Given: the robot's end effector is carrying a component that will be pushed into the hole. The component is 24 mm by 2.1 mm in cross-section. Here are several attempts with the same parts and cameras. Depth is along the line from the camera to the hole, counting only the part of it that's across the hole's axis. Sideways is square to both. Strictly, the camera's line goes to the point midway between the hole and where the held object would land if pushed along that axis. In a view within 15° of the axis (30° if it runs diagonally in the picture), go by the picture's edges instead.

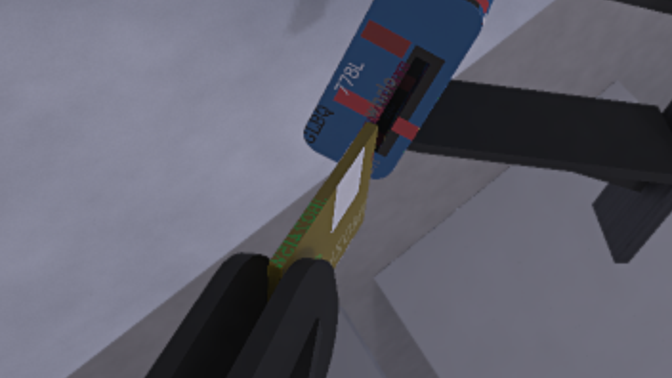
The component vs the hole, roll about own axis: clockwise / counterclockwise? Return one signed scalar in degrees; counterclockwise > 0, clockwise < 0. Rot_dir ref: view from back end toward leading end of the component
+16
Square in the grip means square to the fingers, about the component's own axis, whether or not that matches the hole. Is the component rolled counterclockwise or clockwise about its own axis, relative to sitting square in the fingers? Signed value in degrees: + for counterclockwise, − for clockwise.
-14
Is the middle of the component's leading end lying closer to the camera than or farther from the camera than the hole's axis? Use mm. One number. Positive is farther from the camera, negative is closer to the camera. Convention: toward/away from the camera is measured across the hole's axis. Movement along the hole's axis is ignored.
+2.5
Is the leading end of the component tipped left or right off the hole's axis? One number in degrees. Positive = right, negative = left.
+5

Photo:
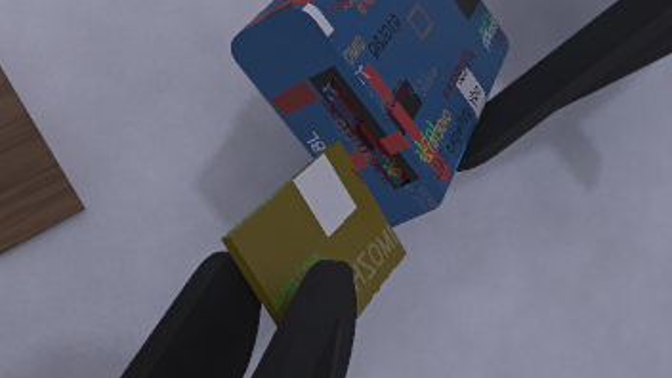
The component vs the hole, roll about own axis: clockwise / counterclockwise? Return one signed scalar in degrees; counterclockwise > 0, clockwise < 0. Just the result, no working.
-1
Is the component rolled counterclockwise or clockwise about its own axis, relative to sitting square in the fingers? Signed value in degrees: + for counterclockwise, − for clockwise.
+31
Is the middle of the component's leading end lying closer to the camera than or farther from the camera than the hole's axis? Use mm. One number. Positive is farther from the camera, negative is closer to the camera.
+3.2
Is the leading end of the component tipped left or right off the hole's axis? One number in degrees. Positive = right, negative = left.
+9

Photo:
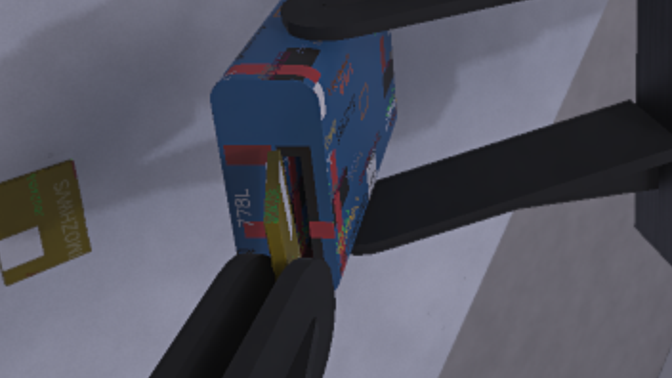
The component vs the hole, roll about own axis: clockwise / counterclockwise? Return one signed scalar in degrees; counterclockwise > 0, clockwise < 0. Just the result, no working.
+5
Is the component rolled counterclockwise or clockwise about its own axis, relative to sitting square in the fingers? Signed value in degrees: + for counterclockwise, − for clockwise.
+9
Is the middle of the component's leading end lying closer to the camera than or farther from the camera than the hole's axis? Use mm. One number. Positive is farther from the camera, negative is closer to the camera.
-3.9
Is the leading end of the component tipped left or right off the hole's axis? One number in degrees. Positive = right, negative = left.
-10

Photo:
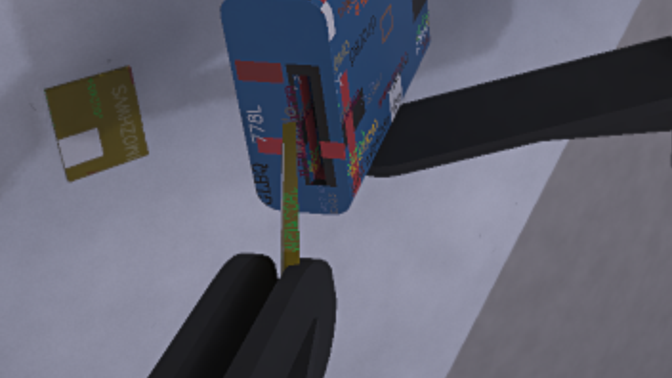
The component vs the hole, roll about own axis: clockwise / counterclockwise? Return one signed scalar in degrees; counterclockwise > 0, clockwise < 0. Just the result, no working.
-9
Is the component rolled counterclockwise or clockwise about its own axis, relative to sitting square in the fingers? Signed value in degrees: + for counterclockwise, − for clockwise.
-9
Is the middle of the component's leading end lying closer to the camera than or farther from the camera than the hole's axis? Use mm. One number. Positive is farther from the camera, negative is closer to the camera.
+1.7
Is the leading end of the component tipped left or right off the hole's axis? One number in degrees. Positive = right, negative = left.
-19

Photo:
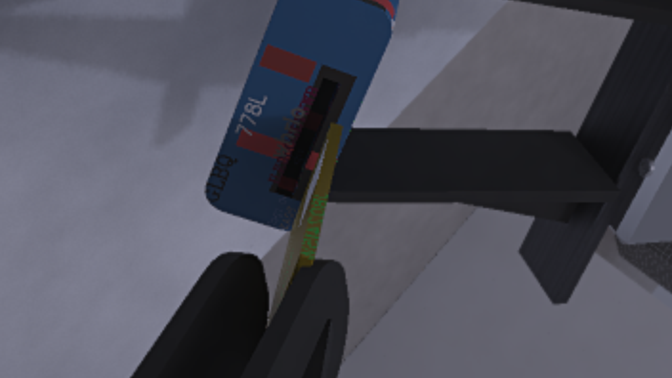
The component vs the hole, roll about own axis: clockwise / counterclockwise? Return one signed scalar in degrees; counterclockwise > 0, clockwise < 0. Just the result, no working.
+3
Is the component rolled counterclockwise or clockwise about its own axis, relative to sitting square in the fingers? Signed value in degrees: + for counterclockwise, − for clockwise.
-23
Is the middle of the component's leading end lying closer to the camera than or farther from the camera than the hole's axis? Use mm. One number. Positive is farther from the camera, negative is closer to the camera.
+5.7
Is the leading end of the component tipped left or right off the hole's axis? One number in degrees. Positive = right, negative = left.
-2

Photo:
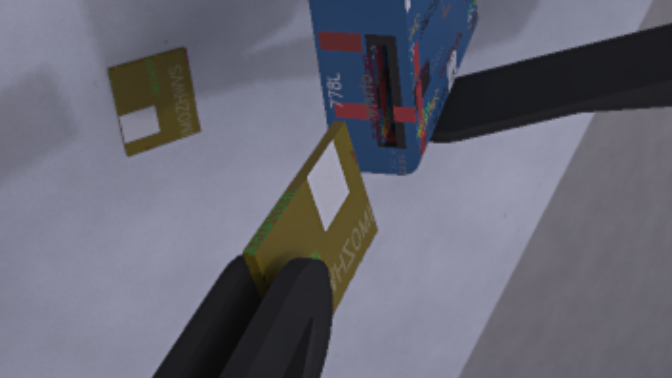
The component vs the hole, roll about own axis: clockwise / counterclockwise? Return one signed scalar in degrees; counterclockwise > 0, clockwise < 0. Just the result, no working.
+8
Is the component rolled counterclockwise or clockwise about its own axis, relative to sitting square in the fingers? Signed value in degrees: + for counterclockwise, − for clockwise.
+8
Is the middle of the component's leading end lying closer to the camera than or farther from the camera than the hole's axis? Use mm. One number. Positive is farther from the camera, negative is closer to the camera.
-2.3
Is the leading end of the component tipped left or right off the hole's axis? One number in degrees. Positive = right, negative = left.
+3

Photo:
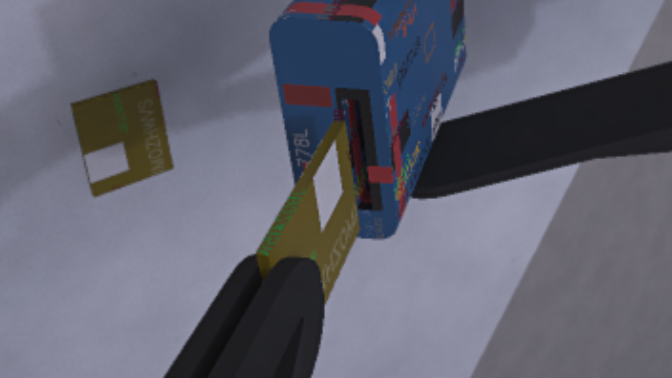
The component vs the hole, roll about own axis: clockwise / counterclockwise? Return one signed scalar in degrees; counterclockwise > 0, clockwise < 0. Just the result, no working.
0
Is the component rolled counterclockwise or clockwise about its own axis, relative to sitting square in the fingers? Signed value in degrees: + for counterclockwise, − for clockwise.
0
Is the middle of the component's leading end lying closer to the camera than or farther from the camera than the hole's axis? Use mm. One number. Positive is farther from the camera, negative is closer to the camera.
0.0
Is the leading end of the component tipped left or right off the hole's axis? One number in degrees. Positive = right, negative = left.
0

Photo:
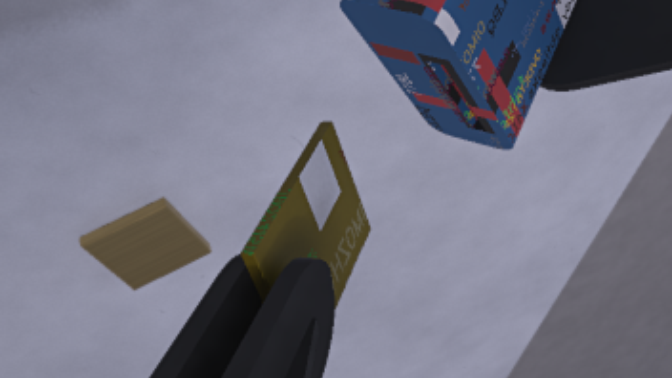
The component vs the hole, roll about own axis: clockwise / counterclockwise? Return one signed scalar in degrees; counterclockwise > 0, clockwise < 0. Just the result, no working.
+4
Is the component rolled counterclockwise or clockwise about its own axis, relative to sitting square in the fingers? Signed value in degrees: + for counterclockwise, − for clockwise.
+11
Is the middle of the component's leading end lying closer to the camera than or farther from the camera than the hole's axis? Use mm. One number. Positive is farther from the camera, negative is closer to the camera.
+9.9
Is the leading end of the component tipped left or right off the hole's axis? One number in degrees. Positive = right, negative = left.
-1
